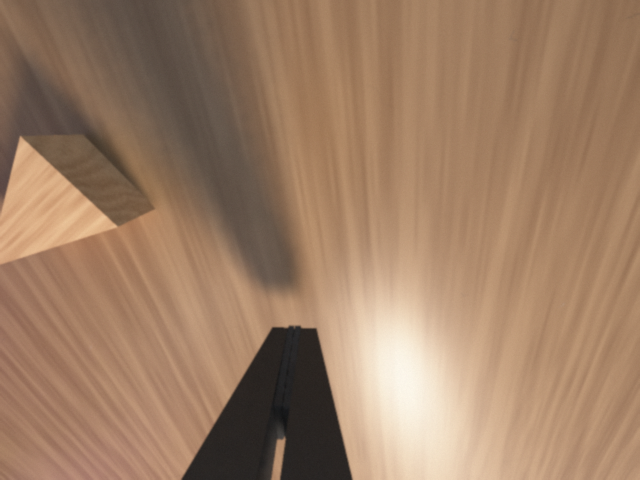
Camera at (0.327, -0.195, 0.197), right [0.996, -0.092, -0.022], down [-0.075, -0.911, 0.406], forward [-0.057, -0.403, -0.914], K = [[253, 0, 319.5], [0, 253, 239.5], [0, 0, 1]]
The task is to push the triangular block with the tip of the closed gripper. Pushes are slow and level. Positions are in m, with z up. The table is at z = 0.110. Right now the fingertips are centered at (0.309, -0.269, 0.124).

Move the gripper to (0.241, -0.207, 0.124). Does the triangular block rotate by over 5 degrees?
Yes
